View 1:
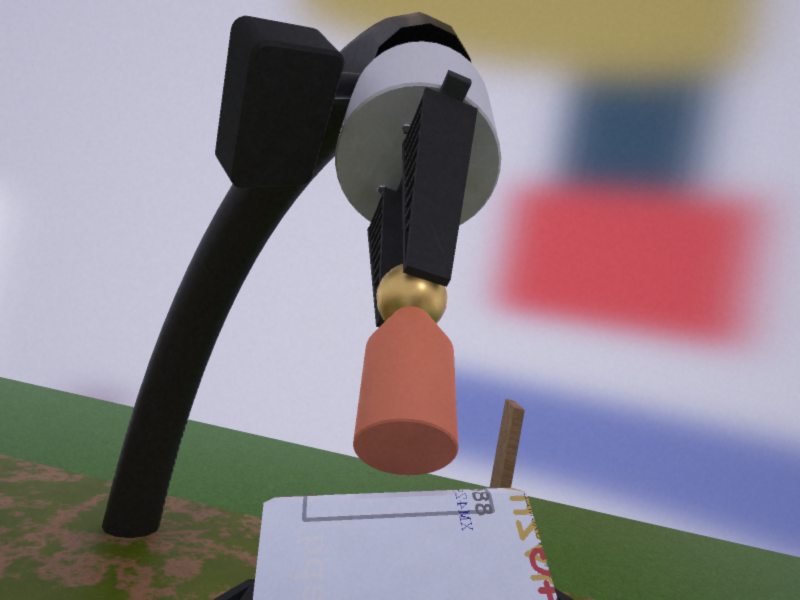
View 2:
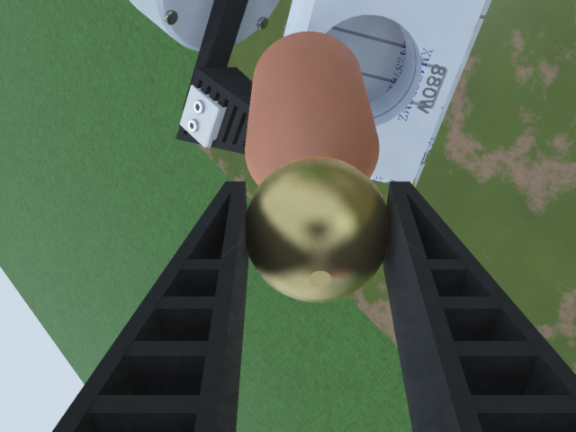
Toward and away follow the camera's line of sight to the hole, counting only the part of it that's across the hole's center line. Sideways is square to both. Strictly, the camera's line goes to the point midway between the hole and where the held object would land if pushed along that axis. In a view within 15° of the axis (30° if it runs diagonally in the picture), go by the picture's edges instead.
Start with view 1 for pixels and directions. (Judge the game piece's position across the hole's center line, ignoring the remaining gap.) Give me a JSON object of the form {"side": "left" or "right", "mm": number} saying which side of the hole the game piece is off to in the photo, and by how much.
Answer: {"side": "right", "mm": 5.6}
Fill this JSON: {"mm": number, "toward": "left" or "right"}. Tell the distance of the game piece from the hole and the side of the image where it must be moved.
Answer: {"mm": 5.6, "toward": "left"}
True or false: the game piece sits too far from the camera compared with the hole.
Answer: False
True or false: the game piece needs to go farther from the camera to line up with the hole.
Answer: True
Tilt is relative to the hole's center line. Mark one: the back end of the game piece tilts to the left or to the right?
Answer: right
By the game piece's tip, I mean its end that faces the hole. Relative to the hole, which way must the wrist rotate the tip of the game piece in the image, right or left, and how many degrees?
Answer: Right, 7.9 degrees
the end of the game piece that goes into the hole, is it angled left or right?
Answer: left
